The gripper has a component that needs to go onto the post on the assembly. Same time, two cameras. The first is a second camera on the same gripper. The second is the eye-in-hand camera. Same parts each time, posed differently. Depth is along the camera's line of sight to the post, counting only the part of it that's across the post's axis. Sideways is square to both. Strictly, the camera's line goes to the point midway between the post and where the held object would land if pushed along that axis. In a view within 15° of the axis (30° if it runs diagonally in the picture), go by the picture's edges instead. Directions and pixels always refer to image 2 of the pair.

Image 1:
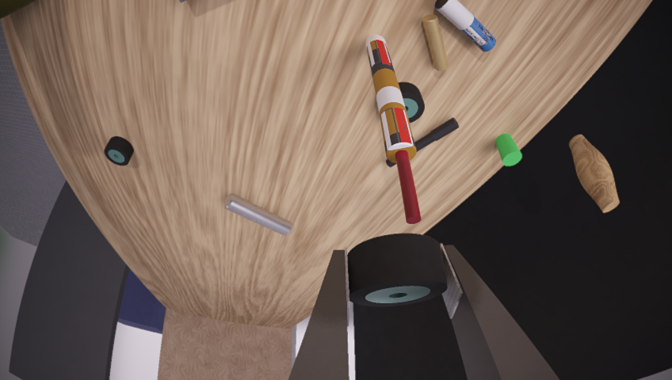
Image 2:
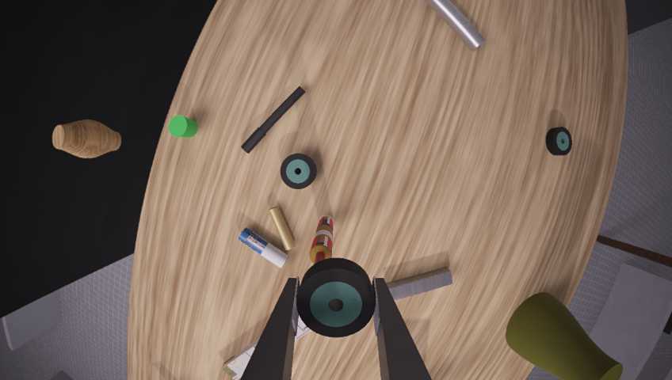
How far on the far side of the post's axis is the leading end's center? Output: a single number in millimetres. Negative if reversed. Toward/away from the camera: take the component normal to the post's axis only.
0.9

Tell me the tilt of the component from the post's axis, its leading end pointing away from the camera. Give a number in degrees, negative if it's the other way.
0

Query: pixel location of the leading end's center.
[336, 290]

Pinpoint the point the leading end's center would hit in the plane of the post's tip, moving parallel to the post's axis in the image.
[336, 279]

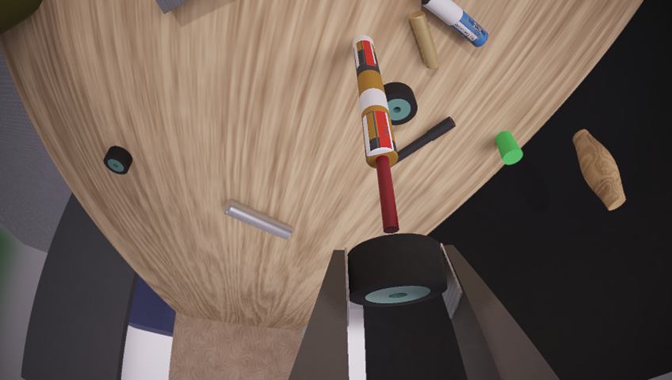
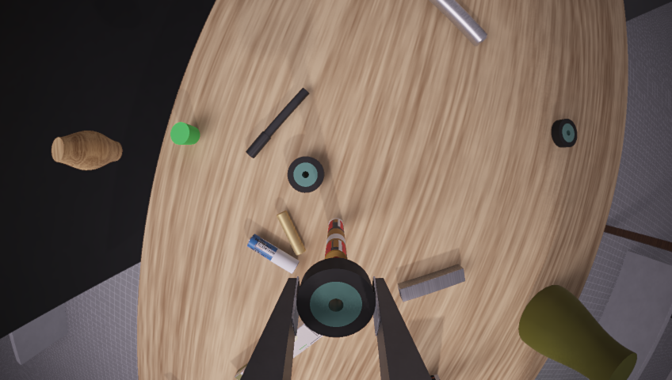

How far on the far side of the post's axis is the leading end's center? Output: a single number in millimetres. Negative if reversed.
0.0

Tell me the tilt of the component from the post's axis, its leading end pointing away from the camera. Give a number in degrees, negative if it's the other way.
0

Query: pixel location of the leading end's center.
[335, 290]

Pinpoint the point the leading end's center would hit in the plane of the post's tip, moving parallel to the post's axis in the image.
[335, 282]

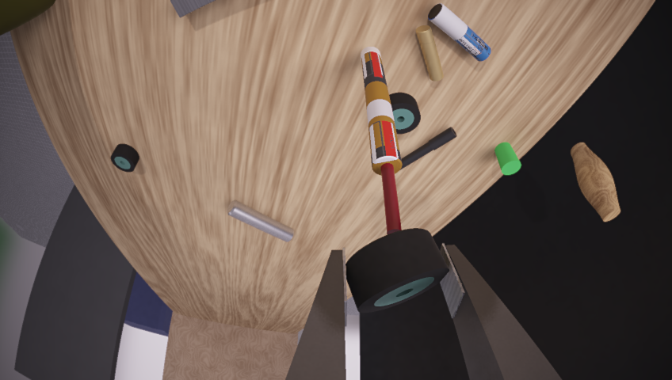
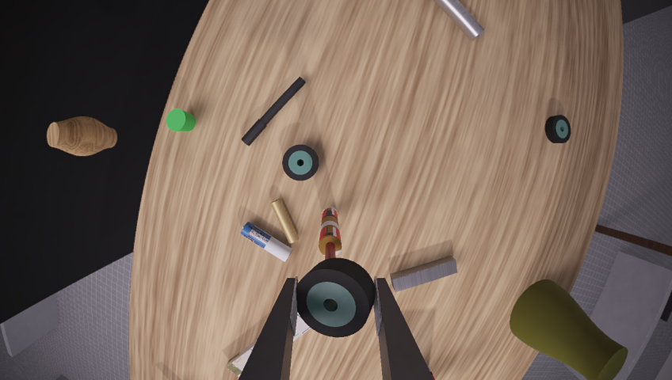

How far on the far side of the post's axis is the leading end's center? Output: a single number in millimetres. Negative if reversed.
7.5

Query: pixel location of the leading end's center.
[340, 290]

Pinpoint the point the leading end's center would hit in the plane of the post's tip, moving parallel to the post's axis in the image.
[339, 279]

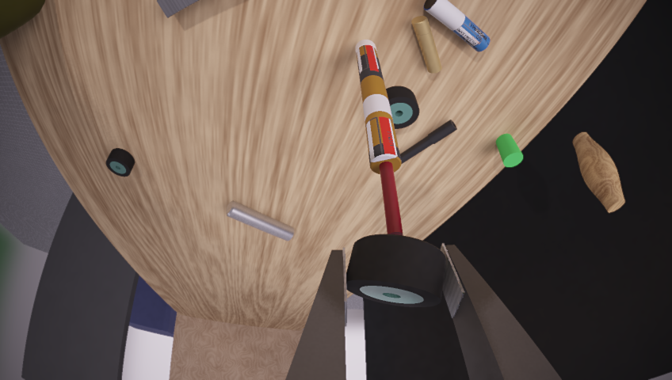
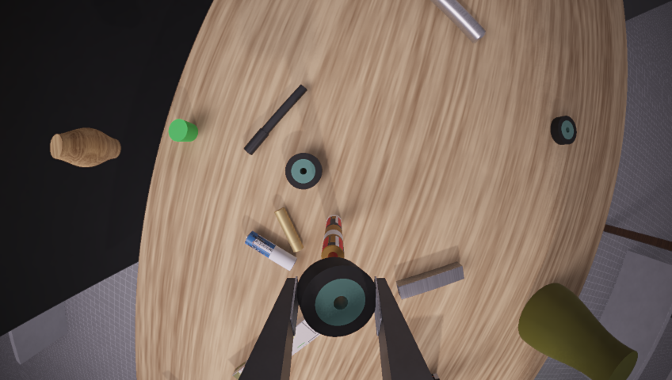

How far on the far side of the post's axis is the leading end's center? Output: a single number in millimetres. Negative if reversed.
3.1

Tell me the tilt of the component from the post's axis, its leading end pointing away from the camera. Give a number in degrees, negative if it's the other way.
4

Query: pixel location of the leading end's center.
[331, 290]

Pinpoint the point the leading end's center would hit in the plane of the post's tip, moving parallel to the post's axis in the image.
[331, 283]

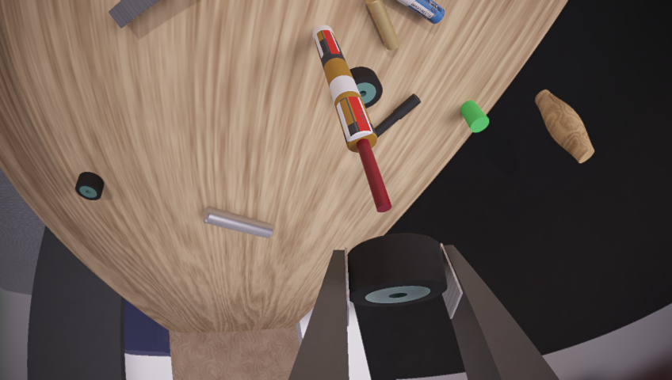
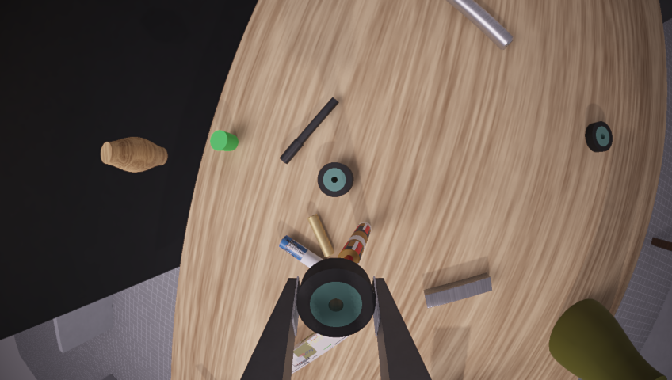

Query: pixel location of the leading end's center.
[335, 290]

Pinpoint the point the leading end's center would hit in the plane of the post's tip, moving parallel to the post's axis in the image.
[342, 277]
